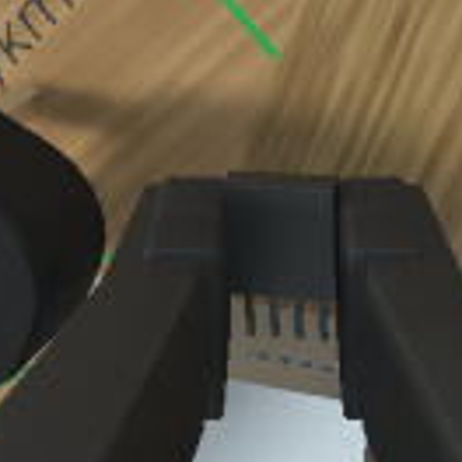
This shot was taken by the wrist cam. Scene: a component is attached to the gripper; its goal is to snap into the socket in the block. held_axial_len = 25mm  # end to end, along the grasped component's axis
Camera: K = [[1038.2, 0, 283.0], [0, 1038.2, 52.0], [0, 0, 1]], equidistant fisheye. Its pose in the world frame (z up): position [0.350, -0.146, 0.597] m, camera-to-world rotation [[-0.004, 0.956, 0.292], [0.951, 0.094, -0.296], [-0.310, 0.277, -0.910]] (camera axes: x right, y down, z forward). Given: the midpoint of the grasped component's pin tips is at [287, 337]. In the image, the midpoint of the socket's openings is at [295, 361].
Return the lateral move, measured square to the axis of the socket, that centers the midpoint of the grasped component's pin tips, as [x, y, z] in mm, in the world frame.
[0.0, -0.2, -4.5]

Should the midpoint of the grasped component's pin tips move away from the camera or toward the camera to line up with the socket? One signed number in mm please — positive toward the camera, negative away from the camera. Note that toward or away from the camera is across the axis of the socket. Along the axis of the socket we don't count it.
-4

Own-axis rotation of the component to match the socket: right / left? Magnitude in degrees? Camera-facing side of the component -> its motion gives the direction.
left, 6°

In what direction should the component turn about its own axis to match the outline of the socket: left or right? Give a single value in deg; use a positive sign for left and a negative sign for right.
6

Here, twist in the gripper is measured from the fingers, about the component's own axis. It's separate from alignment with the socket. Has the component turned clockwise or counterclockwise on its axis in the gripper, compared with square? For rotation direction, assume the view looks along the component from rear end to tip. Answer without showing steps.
clockwise

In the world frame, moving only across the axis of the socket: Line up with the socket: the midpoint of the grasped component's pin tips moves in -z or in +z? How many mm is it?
-z, 4 mm

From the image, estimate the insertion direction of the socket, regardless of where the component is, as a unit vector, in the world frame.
[1.00, 0.00, 0.00]

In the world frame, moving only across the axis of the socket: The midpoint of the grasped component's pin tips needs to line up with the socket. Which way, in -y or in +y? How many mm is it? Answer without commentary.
0 mm

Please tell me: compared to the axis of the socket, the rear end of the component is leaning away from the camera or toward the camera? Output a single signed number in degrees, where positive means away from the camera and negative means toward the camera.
-1
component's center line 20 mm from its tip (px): [281, 212]
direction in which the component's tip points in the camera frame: [0.04, 0.95, 0.31]
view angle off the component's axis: 56°
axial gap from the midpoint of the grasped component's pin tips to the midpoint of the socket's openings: 7 mm
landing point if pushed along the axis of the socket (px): [287, 377]
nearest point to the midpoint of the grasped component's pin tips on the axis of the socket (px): [295, 321]
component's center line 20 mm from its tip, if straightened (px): [288, 211]
